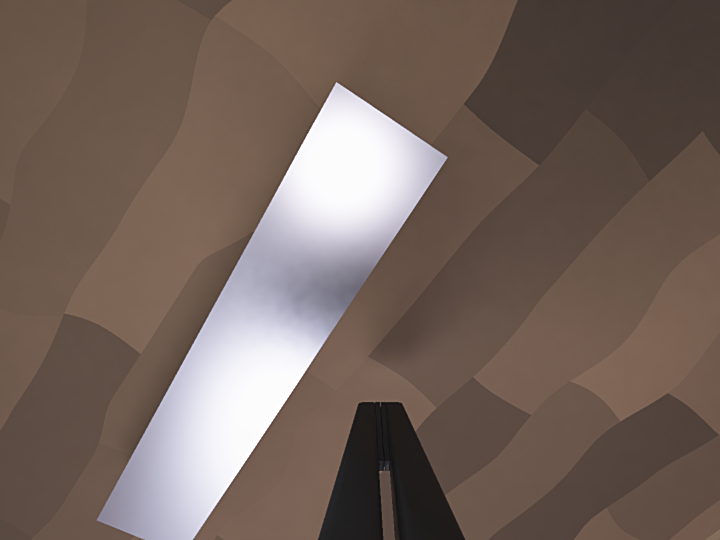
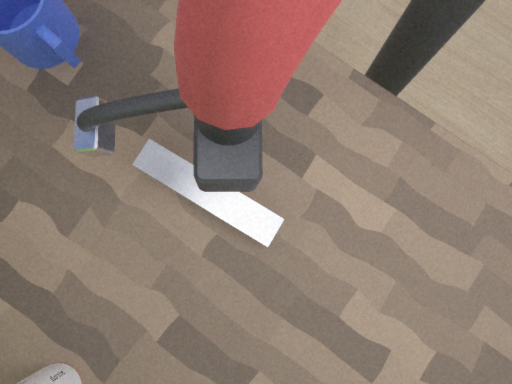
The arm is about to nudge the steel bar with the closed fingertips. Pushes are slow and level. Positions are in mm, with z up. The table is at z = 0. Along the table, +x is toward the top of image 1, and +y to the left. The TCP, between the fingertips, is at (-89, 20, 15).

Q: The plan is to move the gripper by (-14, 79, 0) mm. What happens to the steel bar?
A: It slides, and turns clockwise by about 20° (seen from above).

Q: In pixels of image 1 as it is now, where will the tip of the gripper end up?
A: (161, 437)
